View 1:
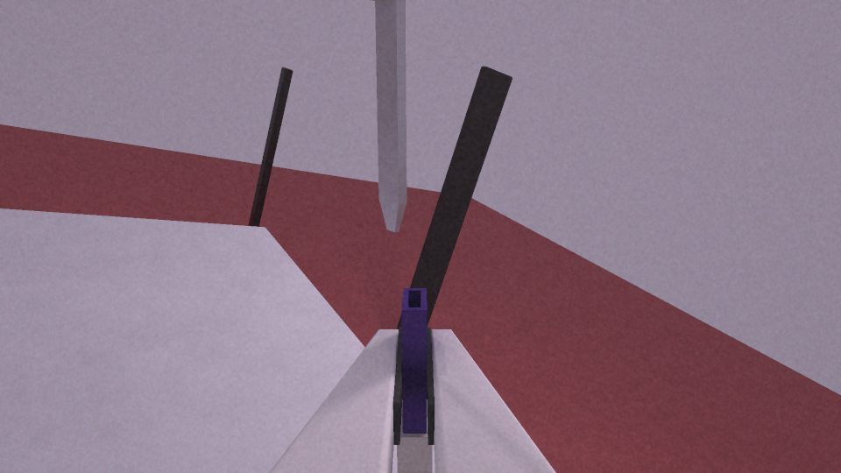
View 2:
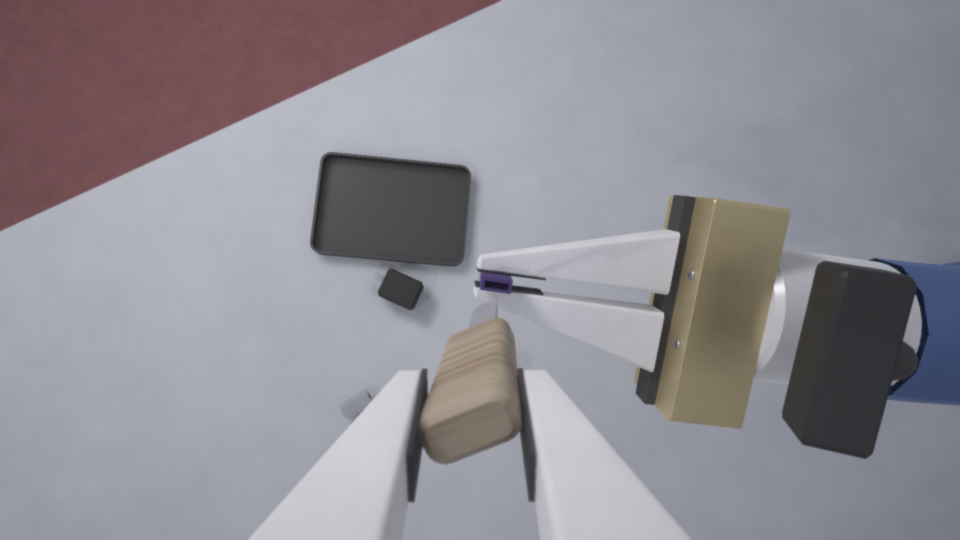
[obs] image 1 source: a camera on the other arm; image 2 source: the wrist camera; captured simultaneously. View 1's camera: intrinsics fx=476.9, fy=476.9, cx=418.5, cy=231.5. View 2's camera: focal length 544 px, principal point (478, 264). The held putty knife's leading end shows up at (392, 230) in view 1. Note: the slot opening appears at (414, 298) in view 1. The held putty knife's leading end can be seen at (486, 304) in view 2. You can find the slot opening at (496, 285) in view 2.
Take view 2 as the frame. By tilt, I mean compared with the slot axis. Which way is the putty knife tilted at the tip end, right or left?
Right

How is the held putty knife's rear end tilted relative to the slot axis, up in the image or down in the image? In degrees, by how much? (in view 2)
0°

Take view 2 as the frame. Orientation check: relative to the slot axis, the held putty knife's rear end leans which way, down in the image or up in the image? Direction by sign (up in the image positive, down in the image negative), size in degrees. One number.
0

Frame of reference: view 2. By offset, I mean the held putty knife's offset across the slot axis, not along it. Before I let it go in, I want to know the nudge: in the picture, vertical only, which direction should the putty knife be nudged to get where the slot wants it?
Up

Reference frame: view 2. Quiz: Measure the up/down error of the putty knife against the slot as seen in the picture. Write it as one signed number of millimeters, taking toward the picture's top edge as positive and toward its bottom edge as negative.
-5.0 mm

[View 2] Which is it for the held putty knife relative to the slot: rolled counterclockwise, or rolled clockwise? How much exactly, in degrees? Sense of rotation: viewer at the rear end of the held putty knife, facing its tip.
Counterclockwise, 32°

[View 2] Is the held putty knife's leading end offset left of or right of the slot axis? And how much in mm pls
Left, 5.1 mm

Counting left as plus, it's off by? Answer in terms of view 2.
5.1 mm

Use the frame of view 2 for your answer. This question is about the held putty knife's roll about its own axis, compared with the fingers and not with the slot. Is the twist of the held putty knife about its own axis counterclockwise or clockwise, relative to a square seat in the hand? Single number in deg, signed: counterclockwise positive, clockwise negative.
24

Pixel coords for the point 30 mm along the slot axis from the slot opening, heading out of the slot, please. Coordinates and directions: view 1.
(414, 183)

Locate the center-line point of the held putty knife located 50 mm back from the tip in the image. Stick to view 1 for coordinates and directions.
(390, 23)

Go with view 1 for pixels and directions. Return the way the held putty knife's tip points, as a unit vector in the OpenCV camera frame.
[0.00, 0.98, 0.21]

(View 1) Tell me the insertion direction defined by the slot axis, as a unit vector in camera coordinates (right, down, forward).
[0.00, 0.97, 0.26]

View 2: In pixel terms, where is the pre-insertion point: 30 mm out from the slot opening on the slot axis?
(499, 299)

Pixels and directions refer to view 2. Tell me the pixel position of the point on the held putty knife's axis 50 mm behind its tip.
(481, 335)

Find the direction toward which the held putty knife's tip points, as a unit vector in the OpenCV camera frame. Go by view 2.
[0.04, -0.14, 0.99]

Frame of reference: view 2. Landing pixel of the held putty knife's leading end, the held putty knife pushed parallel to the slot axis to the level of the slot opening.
(485, 296)

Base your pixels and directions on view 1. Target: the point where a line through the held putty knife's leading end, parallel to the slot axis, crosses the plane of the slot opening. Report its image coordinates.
(393, 292)

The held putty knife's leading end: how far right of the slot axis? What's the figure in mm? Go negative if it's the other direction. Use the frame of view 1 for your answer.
-5.5

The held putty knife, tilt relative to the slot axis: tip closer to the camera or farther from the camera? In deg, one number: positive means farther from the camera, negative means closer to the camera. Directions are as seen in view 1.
-3
